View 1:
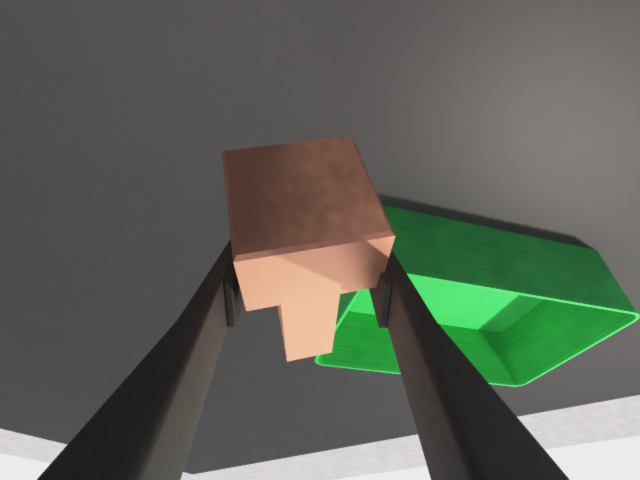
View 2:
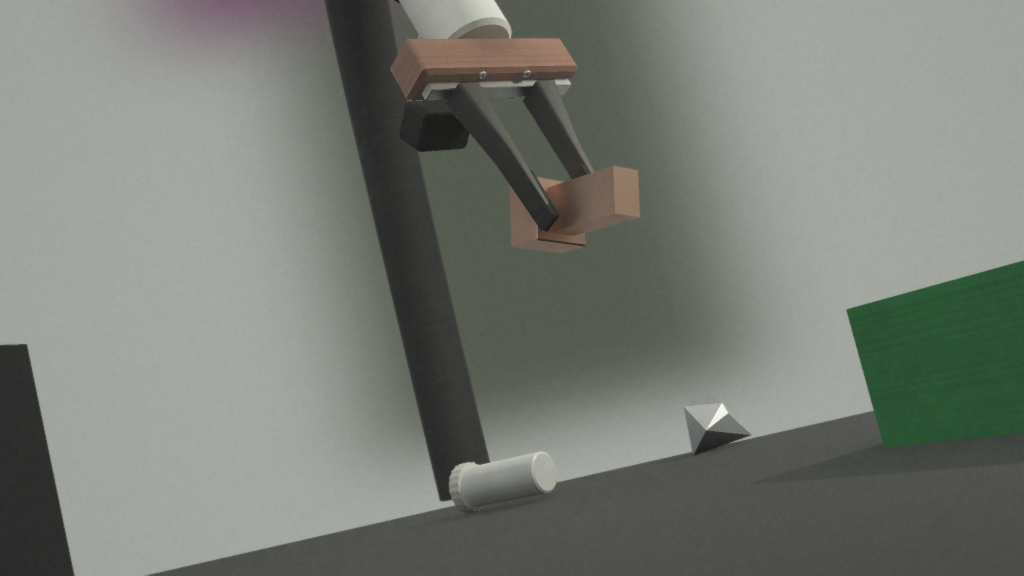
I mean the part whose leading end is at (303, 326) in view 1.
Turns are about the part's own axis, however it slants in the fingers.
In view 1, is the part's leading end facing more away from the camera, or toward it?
Away
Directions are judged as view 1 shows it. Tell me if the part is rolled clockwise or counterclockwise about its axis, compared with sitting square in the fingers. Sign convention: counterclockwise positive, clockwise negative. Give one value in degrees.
12
